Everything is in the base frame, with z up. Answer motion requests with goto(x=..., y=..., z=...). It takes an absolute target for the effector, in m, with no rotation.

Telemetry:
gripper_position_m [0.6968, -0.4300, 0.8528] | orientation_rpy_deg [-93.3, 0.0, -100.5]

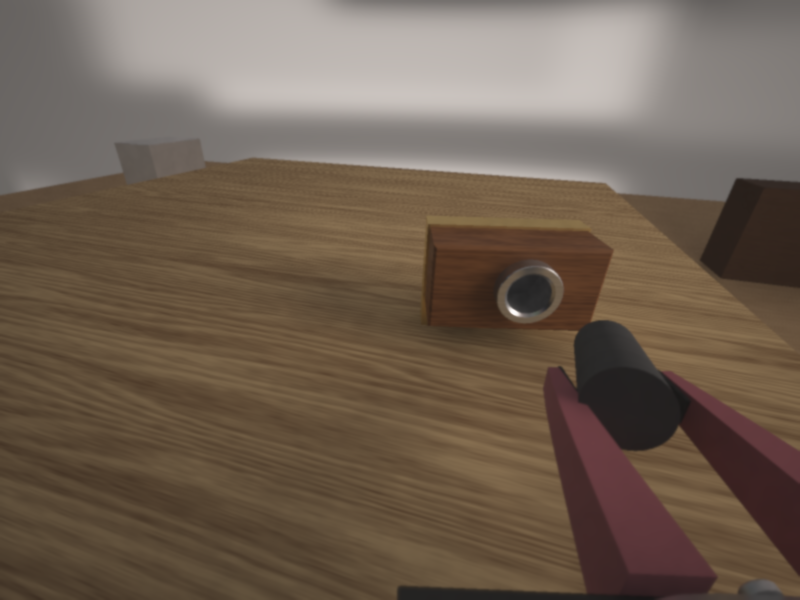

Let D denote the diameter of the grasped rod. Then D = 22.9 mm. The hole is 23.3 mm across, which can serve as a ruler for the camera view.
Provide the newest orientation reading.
[-93.3, 0.0, -100.5]
